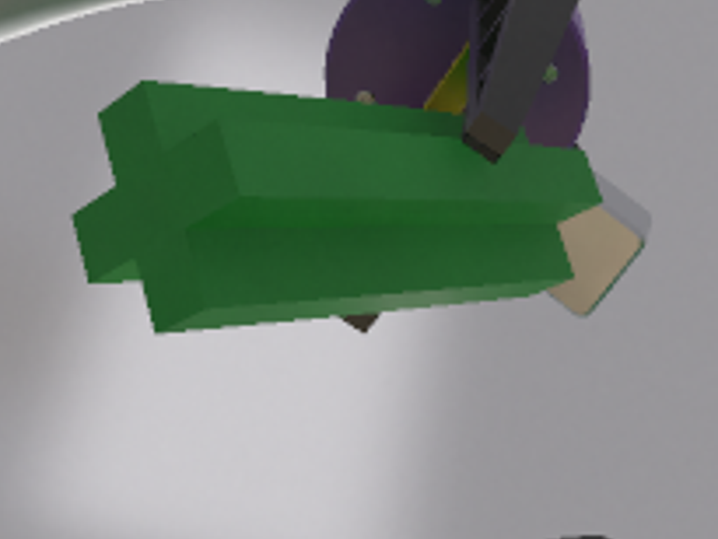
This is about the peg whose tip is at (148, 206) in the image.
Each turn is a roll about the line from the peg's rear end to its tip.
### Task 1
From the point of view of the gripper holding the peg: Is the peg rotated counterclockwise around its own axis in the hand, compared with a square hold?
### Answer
yes
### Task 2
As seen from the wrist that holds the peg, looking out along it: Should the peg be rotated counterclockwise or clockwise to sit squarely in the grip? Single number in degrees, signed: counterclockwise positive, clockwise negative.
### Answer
-26
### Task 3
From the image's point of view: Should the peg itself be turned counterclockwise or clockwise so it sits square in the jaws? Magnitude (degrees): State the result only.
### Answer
26 deg counterclockwise
